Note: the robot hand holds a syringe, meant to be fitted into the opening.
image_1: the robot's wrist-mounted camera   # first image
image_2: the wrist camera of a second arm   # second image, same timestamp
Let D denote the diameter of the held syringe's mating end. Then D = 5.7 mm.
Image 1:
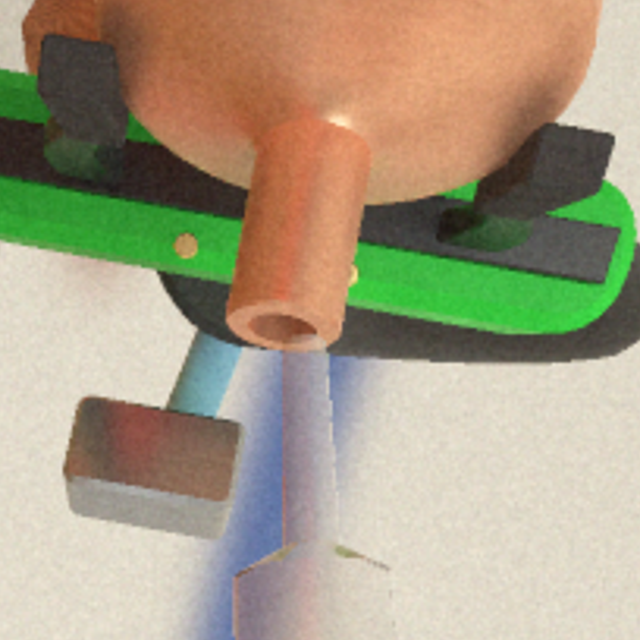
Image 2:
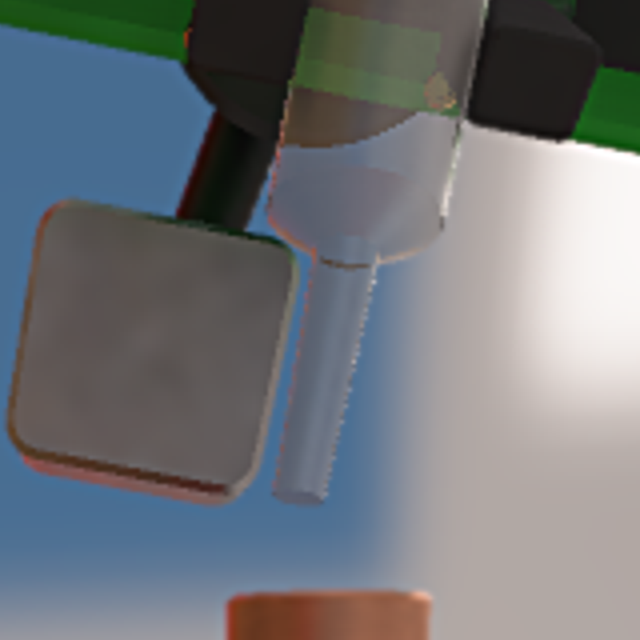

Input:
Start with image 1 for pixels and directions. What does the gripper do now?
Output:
Tilt the syringe's rear end 11 degrees left and 7 degrees farther from the camera, pivoting on its leading end. Shift the syringe 2.8 mm left and 20.4 mm farther from the camera. Then push it straight in.
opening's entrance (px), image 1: (281, 329)
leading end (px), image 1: (303, 345)
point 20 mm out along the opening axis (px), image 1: (253, 482)
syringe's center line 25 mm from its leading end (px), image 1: (311, 579)
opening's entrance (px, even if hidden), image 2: (327, 596)
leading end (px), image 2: (298, 497)
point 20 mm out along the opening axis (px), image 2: (339, 303)
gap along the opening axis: 9.8 mm
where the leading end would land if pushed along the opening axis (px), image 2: (294, 609)
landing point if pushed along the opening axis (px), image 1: (320, 254)
